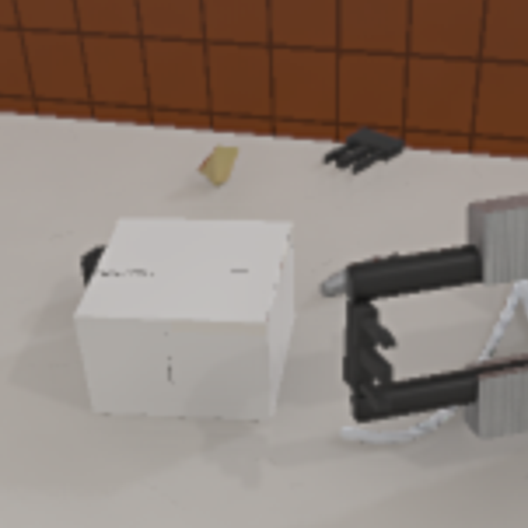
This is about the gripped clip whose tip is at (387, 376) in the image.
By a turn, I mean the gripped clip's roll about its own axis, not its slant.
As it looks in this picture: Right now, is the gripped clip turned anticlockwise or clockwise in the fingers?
clockwise
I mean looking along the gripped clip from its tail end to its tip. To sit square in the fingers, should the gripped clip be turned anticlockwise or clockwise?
clockwise
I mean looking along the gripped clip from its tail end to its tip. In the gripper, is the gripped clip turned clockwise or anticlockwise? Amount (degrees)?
anticlockwise, 6.5°
